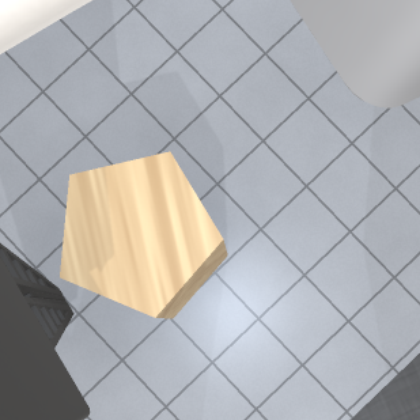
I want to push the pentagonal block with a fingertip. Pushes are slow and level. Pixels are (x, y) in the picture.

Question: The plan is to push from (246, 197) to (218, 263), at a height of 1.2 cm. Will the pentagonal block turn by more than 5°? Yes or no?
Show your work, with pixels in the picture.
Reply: In the picture, it goes mostly down.
The center of mass is at (147, 241). Projected to the push's height, it's at (151, 245).
The push's line passes right of the center of mass.
Pushing down, right of the center of mass, turns it clockwise.
Answer: Yes
